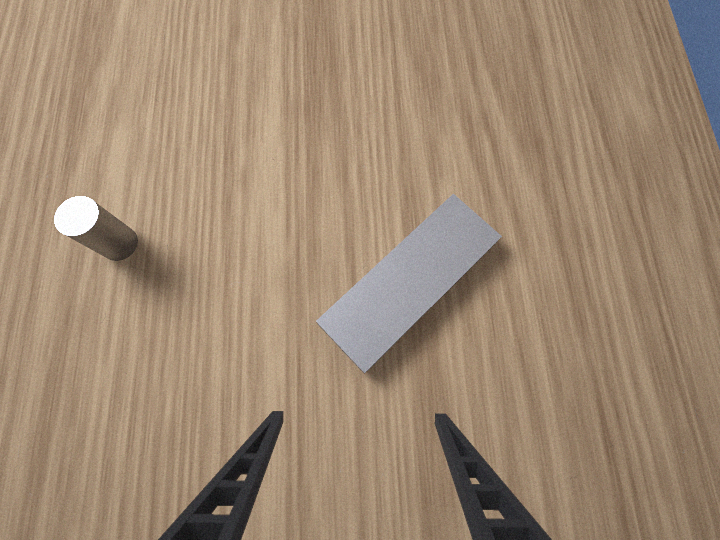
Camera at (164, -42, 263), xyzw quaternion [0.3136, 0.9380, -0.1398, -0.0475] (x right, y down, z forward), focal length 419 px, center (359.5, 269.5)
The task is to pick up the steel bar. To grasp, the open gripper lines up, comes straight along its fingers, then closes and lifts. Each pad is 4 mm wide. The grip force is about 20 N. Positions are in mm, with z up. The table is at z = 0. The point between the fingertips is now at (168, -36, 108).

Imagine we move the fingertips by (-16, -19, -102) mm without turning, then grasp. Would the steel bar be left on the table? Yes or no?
Yes

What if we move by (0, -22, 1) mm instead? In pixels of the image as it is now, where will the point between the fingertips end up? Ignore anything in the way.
(322, 365)

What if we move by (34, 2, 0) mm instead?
(282, 488)
